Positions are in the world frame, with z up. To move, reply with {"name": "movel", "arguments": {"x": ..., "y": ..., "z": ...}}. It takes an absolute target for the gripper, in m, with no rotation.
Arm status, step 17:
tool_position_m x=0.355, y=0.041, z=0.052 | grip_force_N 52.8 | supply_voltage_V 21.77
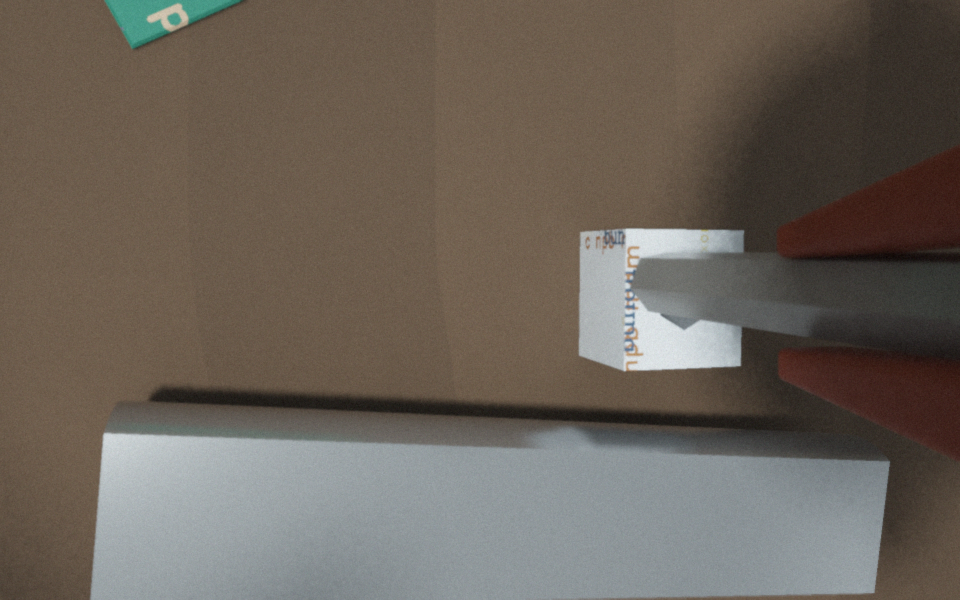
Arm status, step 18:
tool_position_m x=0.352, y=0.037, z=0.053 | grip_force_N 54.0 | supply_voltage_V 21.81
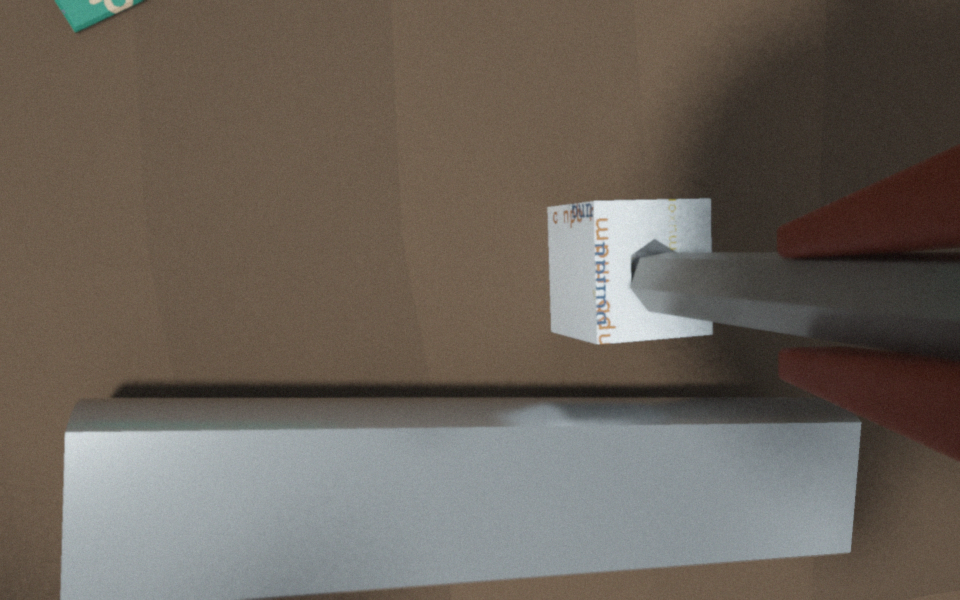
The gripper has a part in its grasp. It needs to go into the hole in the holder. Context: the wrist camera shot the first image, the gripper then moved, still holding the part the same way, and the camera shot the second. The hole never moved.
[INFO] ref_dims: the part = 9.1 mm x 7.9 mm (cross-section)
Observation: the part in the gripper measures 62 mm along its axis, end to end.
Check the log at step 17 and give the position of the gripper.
x=0.355, y=0.041, z=0.052
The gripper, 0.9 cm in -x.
{"name": "movel", "arguments": {"x": 0.343, "y": 0.037, "z": 0.053}}
